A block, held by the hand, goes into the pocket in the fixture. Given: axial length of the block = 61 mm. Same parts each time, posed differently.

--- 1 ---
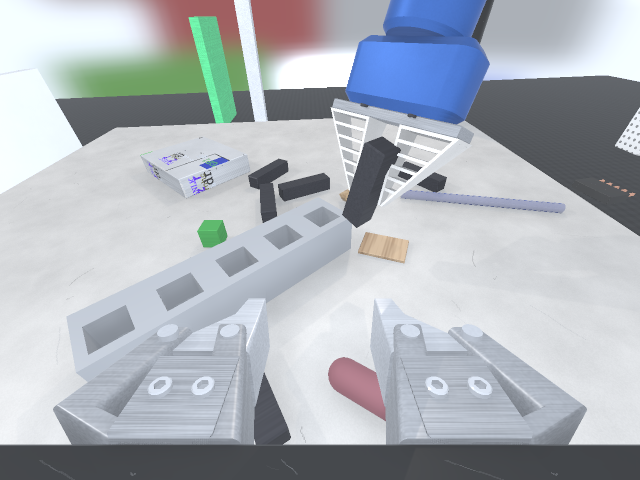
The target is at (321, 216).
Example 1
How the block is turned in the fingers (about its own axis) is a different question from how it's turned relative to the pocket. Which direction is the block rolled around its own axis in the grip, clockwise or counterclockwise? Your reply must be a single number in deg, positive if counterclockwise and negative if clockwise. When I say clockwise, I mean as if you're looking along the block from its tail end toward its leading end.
0

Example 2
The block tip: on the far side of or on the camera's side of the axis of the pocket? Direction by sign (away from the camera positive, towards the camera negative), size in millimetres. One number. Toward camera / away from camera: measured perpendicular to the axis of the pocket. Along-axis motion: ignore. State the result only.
-20.1

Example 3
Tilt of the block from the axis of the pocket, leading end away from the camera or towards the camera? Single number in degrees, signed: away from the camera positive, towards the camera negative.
11

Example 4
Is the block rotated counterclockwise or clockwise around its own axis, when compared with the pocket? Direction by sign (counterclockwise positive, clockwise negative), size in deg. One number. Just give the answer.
0

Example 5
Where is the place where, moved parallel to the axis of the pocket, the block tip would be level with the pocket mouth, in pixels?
(355, 231)

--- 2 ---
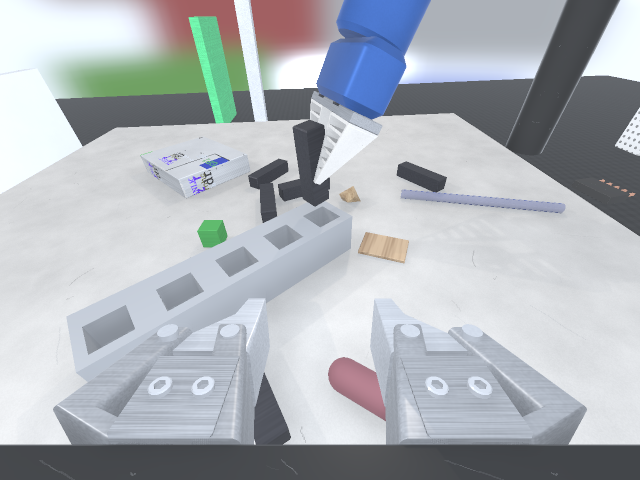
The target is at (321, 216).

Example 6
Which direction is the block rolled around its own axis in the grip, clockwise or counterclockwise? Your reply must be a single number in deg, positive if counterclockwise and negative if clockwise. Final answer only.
25

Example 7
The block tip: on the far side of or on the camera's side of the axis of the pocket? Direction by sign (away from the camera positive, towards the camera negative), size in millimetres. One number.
6.7

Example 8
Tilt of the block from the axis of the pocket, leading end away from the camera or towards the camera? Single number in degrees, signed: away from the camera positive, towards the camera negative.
5

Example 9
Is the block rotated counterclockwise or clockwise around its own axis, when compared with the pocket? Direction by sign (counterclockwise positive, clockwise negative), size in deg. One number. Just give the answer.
0

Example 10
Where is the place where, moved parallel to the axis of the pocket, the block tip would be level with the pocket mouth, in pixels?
(316, 212)

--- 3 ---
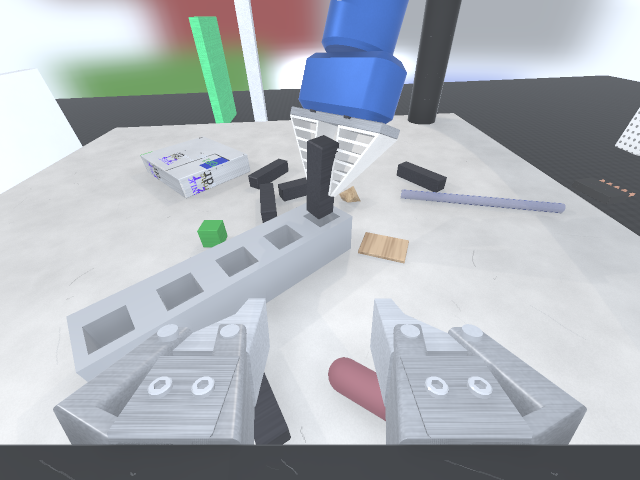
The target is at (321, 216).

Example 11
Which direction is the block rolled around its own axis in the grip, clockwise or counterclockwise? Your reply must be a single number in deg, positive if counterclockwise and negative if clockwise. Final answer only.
0

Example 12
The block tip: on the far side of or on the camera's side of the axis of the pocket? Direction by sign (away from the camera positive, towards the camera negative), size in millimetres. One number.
1.5

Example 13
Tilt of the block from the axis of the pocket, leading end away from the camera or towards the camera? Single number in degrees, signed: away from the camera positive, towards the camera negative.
6

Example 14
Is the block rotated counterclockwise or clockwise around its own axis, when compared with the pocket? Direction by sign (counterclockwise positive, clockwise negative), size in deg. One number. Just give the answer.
0

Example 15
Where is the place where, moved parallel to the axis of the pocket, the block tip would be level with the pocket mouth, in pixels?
(319, 215)

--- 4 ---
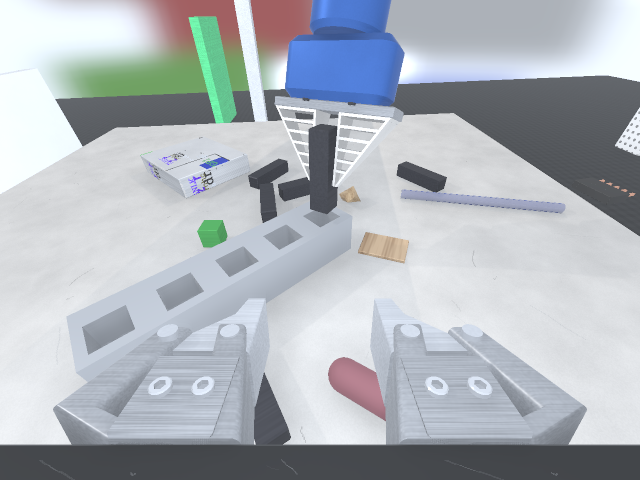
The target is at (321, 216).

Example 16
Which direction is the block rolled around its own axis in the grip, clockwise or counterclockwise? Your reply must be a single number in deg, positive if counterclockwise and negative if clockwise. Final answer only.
0

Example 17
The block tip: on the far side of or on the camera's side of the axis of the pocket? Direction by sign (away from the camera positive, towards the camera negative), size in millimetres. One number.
-5.9

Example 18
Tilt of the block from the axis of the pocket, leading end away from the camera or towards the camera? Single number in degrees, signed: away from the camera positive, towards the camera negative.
-3

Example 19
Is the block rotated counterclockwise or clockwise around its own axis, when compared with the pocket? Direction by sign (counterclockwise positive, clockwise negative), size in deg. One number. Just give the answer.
18

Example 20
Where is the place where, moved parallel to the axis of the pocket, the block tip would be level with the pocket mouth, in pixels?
(324, 220)

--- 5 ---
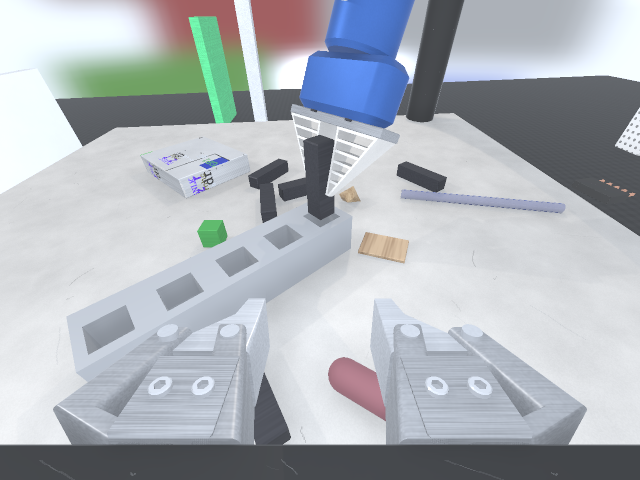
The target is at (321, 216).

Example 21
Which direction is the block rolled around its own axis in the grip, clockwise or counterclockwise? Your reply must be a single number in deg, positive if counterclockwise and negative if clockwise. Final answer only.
0

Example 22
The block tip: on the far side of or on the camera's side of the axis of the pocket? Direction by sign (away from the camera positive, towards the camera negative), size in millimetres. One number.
0.0

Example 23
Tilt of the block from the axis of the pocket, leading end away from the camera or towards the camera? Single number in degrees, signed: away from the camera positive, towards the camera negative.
0

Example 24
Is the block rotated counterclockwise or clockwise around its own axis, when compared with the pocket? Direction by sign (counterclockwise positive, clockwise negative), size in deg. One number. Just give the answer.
0

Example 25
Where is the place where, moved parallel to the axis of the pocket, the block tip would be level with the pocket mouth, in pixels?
(321, 216)
